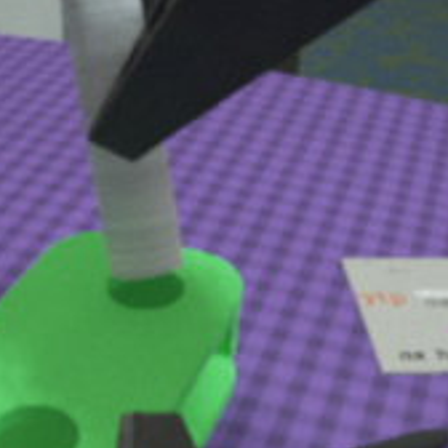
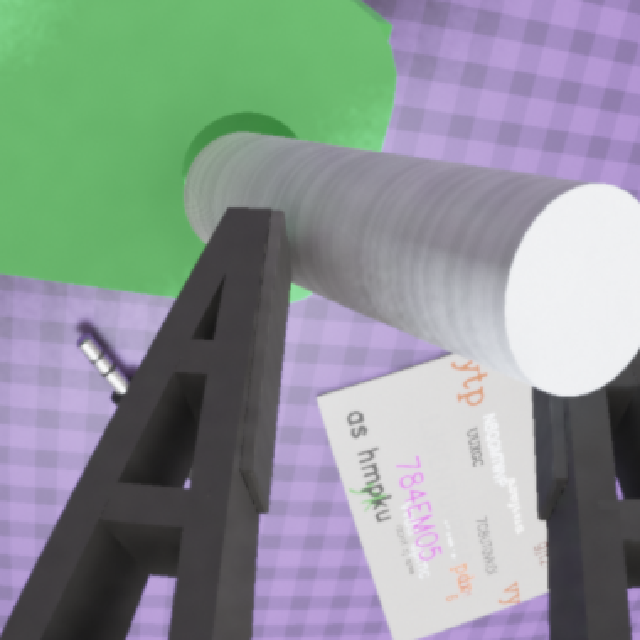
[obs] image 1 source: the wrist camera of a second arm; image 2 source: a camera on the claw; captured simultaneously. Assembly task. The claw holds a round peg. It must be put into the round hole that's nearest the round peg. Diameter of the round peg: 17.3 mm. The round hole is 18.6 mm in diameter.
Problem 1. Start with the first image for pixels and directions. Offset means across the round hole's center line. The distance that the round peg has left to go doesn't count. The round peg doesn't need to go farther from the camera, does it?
Yes, it does.
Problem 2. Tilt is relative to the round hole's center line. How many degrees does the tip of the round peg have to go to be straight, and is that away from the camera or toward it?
20°, away from the camera
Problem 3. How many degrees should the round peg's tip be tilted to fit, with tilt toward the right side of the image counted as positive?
-10°
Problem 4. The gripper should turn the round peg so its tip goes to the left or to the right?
So the tip goes to the left.
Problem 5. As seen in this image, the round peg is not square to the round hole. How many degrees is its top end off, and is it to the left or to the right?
10 degrees, to the left
